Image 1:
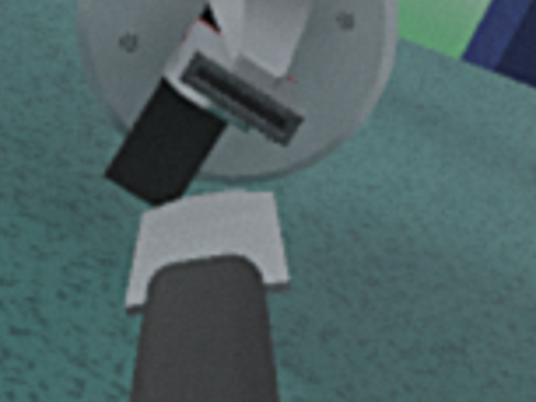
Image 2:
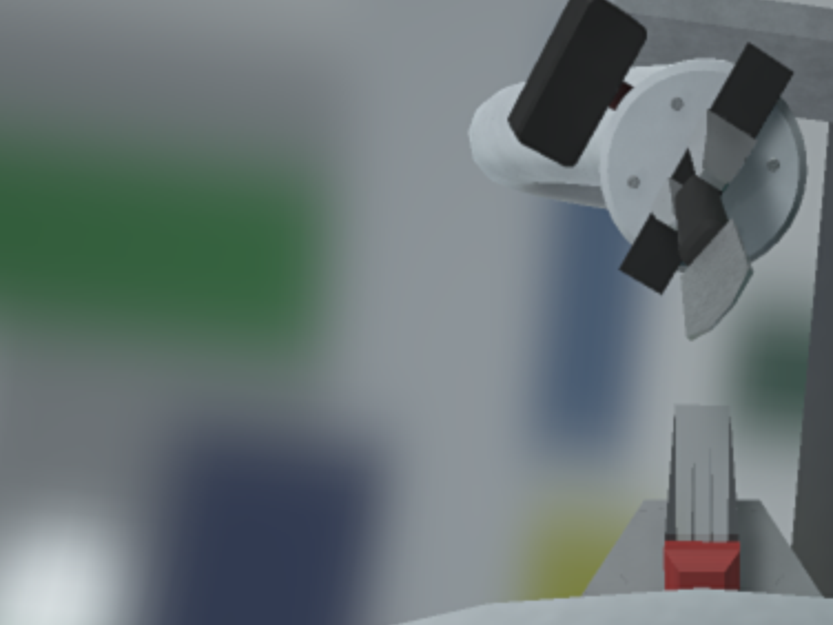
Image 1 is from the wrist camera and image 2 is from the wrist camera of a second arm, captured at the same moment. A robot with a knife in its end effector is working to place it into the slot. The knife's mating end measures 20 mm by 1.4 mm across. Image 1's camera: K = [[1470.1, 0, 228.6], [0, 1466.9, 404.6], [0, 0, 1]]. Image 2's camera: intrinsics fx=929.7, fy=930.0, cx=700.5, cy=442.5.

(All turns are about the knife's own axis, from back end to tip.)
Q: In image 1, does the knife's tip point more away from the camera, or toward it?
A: Away

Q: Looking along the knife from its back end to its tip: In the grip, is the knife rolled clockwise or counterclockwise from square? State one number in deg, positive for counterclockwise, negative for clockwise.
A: 11
